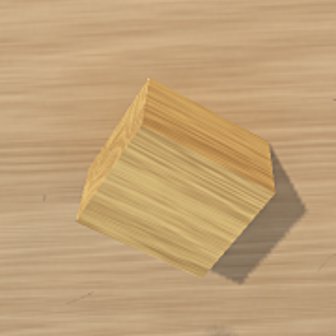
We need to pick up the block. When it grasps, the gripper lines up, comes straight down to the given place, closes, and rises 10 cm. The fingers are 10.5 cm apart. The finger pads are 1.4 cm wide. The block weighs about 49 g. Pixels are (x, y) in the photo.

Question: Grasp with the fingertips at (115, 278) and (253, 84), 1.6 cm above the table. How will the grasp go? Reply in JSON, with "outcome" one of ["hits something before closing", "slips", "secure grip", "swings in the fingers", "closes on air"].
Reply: {"outcome": "secure grip"}
